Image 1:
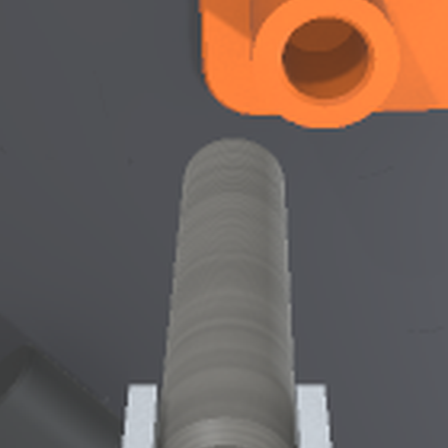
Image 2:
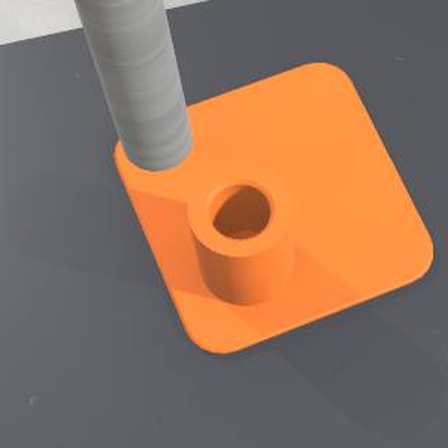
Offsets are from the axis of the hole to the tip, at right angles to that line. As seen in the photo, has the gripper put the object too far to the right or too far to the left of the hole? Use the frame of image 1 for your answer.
It has put it too far to the left.
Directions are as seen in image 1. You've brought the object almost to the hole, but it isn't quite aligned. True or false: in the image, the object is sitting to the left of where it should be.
True
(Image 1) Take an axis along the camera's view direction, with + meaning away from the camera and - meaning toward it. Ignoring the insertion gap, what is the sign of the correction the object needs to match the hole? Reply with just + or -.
-
